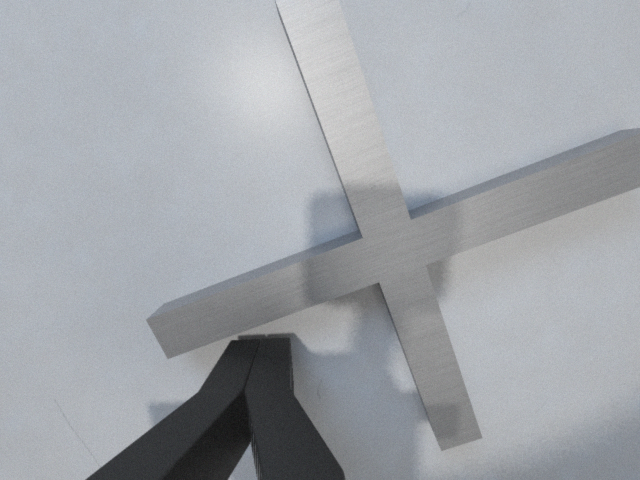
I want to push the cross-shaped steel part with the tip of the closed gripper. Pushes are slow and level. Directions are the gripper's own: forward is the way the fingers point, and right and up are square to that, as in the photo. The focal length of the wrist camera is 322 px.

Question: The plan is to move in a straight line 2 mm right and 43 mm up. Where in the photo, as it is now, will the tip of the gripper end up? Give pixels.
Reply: [256, 237]

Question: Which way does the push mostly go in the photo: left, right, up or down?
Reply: up

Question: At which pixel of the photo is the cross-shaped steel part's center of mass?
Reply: [390, 246]

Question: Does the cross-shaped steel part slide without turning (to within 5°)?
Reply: No.

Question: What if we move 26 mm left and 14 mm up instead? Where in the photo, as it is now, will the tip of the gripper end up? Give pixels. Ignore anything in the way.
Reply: [180, 328]
